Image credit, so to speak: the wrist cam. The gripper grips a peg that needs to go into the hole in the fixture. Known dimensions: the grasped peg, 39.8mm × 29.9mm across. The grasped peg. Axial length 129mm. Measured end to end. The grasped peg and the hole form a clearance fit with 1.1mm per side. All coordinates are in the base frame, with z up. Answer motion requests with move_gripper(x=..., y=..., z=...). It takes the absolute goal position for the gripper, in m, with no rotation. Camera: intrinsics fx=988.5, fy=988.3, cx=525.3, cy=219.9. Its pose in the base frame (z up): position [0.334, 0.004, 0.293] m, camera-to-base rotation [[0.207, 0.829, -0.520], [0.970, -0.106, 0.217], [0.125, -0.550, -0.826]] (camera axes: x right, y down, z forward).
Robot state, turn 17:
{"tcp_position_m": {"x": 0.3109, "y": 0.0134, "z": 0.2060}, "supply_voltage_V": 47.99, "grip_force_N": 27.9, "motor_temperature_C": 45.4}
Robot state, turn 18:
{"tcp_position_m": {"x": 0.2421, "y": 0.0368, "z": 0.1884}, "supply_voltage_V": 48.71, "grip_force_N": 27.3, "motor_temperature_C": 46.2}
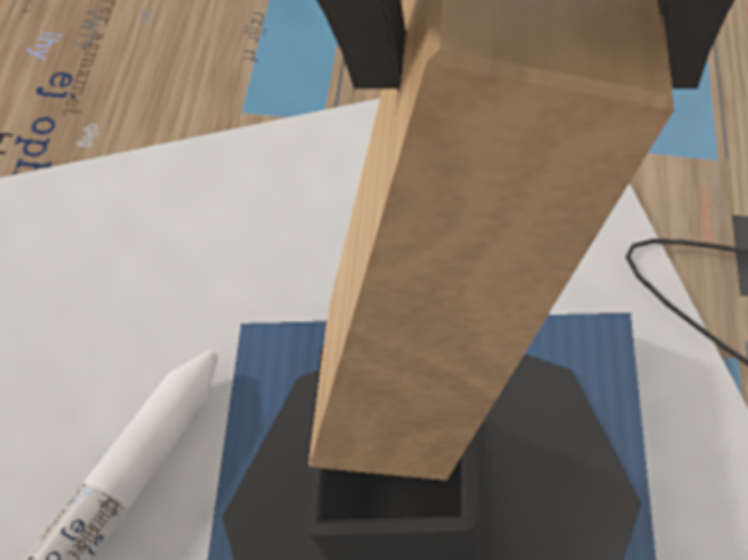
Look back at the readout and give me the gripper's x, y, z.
{"x": 0.2421, "y": 0.0368, "z": 0.1884}
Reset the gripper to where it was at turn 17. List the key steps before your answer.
Now at {"x": 0.2421, "y": 0.0368, "z": 0.1884}
Move by {"x": 0.0688, "y": -0.0234, "z": 0.0176}
x: 0.2421 + 0.0688 = 0.3109
y: 0.0368 - 0.0234 = 0.0134
z: 0.1884 + 0.0176 = 0.2060
Answer: move_gripper(x=0.3109, y=0.0134, z=0.2060)
